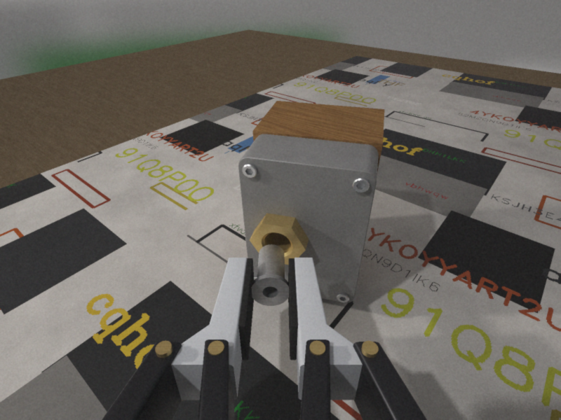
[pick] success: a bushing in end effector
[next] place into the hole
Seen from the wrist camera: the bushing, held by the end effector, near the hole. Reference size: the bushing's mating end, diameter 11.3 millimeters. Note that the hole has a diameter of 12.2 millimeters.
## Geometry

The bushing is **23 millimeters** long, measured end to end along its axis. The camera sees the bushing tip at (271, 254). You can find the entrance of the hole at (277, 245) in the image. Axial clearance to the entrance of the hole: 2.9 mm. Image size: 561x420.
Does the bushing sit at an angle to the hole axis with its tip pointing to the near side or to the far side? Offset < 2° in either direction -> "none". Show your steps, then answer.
Tip at (271, 254)
20 mm back along its center line: (270, 287)
If it were straight, that would be at (257, 289)
The difference has a component of 5.0 px to the near side
At about 1.57 px/mm, that's 5.0 / 1.57 = 3.2 mm
Its rear end leans asin(3.2 / 20) = 9° that way, so its tip points to the far side
=> Far side
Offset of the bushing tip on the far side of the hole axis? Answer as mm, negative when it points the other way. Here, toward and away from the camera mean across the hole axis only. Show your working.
Tip at (271, 254), hole at (277, 245)
Gap along the axis ≈ 2.9 mm
Pushed straight in, it lands at (273, 250)
Its miss has a component of 6.1 px to the far side
Scale that way ≈ 1.57 px/mm
Offset = 6.1 / 1.57 = 3.9 mm
=> 3.9
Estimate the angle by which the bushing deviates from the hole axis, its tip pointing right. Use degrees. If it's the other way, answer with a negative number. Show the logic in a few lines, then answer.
Tip at (271, 254)
20 mm back along its center line: (270, 287)
If it were straight, that would be at (257, 289)
The difference has a component of 11.3 px right
At about 2.54 px/mm, that's 11.3 / 2.54 = 4.4 mm
Its rear end leans asin(4.4 / 20) = 13° that way, so its tip points left
=> -13
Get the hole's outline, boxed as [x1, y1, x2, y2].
[263, 234, 290, 255]
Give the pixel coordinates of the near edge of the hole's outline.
(280, 235)
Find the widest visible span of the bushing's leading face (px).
25
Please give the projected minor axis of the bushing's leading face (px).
20
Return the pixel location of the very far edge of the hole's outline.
(273, 253)
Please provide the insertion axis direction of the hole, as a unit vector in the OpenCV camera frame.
[0.26, -0.59, 0.77]
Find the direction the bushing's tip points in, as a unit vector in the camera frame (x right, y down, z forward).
[0.00, -0.53, 0.85]
